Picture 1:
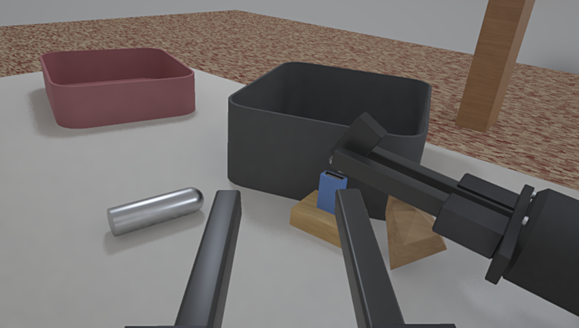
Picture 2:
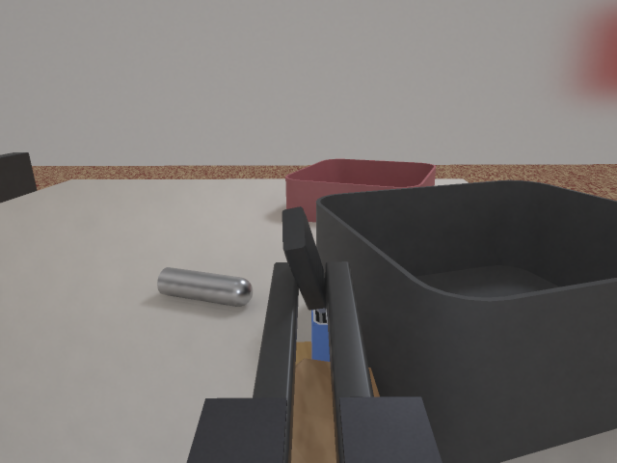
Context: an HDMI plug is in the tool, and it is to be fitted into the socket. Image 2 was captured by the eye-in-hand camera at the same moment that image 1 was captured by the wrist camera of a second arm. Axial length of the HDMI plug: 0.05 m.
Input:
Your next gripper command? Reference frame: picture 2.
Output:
Swing the HDMI plug's top 10.8° right and 31.8° away from the camera, pivoting on its tip. Move the HDMI plug 0.8 mm away from the camera. Then guide it straight in.
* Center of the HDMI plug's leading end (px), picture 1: (336, 166)
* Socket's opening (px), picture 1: (334, 175)
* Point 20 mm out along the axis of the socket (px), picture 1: (337, 150)
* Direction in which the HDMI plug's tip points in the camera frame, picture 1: [-0.36, 0.52, 0.77]
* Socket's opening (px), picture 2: (320, 315)
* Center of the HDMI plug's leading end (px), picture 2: (320, 299)
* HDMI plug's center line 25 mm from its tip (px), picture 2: (308, 267)
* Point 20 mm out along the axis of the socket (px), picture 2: (320, 274)
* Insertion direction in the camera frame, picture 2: [0.01, 0.95, 0.32]
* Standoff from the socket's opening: 8.3 mm
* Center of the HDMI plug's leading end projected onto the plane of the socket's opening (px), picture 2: (320, 316)
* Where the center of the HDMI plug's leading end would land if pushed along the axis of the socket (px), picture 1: (334, 176)
